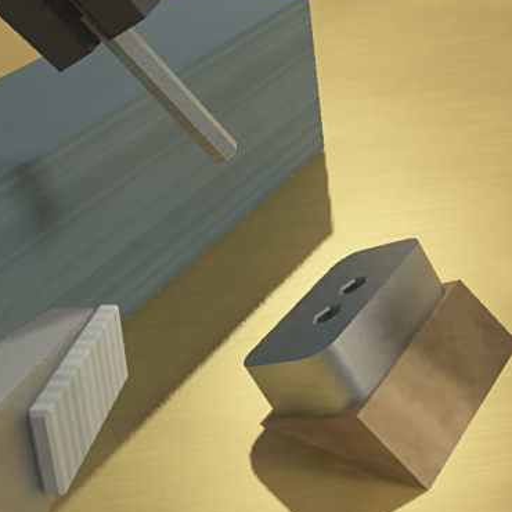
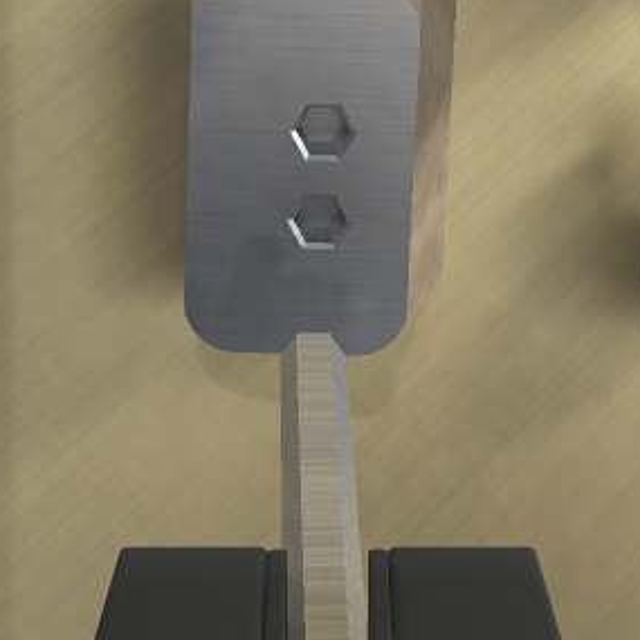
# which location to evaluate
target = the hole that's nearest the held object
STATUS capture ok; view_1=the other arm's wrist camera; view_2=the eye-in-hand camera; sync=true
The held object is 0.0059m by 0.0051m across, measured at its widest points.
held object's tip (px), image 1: (228, 154)
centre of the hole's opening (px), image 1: (327, 313)
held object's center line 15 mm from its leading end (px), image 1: (176, 99)
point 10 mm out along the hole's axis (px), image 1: (303, 275)
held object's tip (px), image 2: (312, 353)
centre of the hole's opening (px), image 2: (320, 221)
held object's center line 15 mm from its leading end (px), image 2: (318, 479)
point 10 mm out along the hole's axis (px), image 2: (320, 248)
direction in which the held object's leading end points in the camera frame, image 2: [-0.04, -0.42, 0.91]
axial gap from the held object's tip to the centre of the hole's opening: 40 mm
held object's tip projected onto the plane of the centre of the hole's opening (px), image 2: (312, 220)
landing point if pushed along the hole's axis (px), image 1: (324, 314)
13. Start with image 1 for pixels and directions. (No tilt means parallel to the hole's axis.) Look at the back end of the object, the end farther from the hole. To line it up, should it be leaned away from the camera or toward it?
Away
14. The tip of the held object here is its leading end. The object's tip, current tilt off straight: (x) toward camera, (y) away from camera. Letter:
y
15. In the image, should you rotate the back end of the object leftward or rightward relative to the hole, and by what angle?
Rightward, 11°
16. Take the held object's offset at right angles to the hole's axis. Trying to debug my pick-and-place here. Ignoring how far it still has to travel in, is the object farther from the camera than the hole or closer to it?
Farther
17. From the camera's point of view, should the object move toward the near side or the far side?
Toward the near side.
